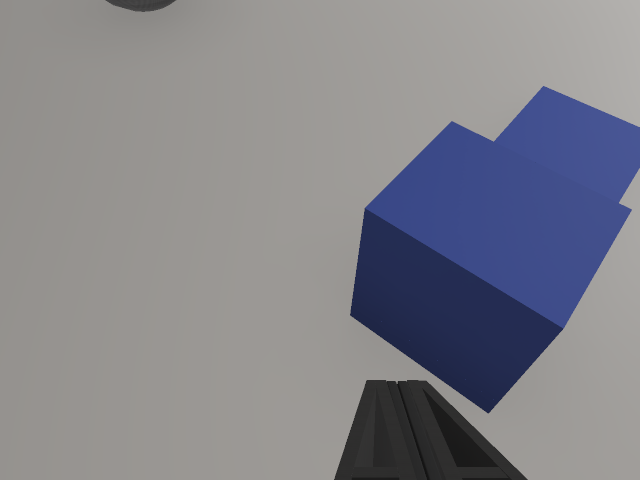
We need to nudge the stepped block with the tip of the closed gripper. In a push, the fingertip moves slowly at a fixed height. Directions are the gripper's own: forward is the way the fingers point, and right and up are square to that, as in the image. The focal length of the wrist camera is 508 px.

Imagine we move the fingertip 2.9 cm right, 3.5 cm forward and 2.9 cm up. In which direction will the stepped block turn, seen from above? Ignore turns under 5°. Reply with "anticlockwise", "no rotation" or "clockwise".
no rotation
